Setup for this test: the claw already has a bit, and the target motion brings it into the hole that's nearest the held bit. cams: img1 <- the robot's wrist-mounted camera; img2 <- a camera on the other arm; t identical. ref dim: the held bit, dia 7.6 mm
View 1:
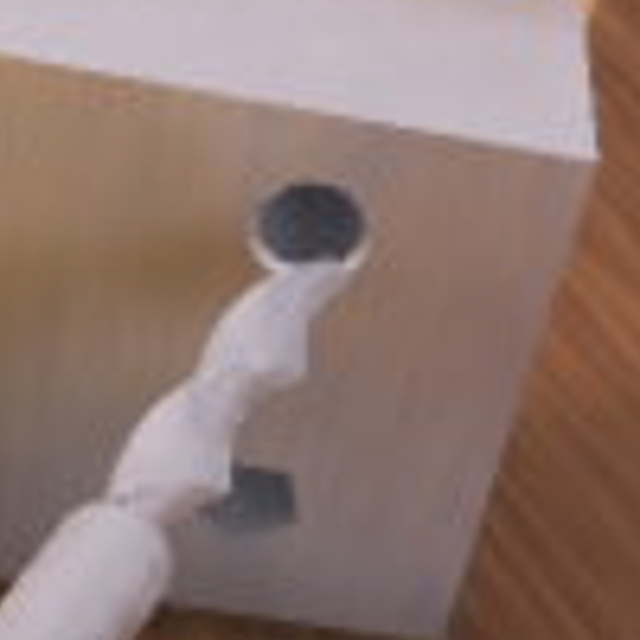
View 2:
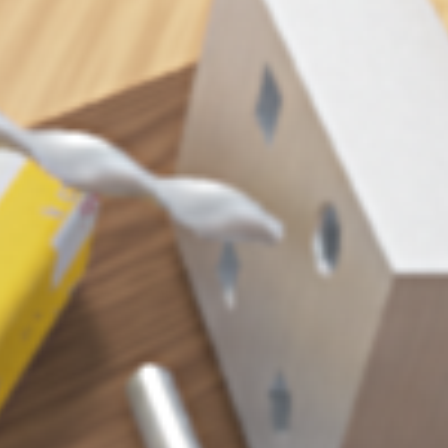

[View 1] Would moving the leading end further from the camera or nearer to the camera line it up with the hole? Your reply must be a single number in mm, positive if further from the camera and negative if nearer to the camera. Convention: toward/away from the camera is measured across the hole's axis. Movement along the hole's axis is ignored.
0.7

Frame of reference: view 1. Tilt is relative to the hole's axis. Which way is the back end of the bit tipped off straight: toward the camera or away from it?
The back end is tipped toward the camera.

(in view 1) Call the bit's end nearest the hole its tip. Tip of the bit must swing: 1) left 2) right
1

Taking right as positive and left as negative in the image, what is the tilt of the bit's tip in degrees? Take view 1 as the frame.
14°
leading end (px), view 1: (308, 283)
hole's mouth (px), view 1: (310, 232)
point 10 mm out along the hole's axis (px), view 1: (305, 308)
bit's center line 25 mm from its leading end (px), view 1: (214, 415)
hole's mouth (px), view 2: (326, 238)
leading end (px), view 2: (275, 234)
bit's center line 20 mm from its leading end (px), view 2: (140, 185)
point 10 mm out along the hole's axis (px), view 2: (257, 238)
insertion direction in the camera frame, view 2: [0.98, 0.00, 0.19]
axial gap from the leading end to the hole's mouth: 7.6 mm
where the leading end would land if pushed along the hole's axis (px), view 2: (328, 234)
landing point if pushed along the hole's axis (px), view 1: (312, 225)

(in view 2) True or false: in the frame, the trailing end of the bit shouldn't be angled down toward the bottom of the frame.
False

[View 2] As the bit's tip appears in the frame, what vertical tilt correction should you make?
Tip tilted up
